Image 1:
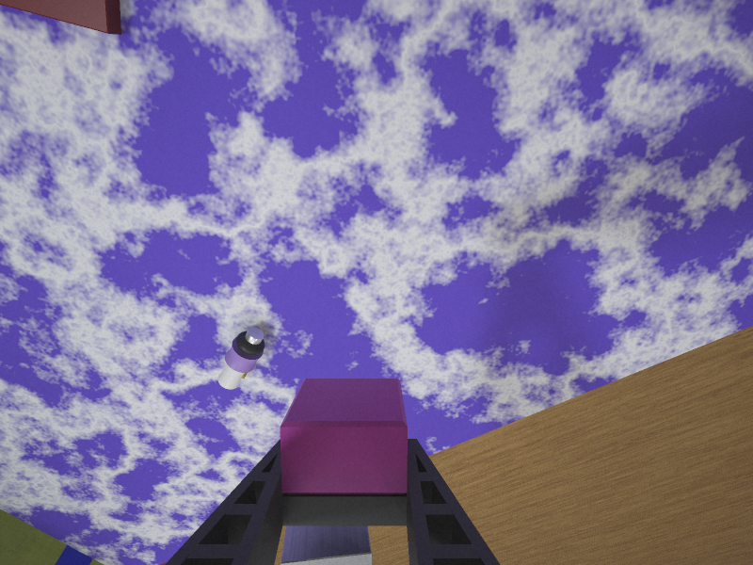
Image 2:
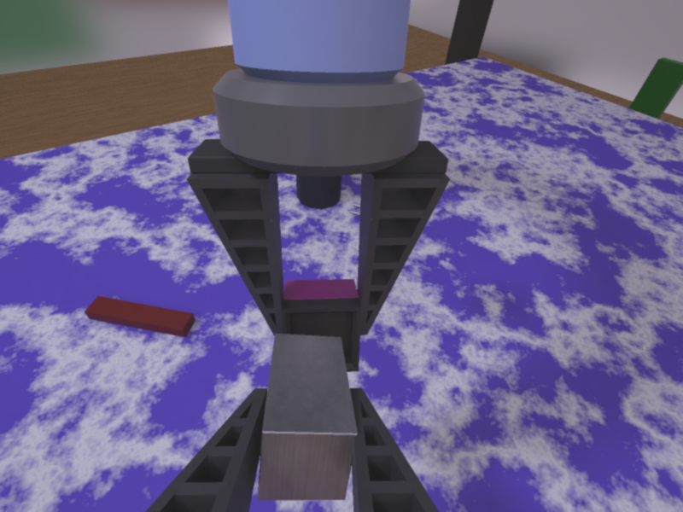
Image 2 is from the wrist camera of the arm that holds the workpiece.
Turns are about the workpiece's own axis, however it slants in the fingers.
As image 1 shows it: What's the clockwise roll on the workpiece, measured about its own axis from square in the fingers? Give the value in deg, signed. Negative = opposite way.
-7
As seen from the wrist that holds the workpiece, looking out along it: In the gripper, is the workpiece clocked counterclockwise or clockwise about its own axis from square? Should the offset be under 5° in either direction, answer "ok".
Clockwise
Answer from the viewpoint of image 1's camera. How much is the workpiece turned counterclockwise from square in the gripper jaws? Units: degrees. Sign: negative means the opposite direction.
7
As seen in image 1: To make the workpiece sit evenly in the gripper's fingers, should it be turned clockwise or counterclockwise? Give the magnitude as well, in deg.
7° clockwise
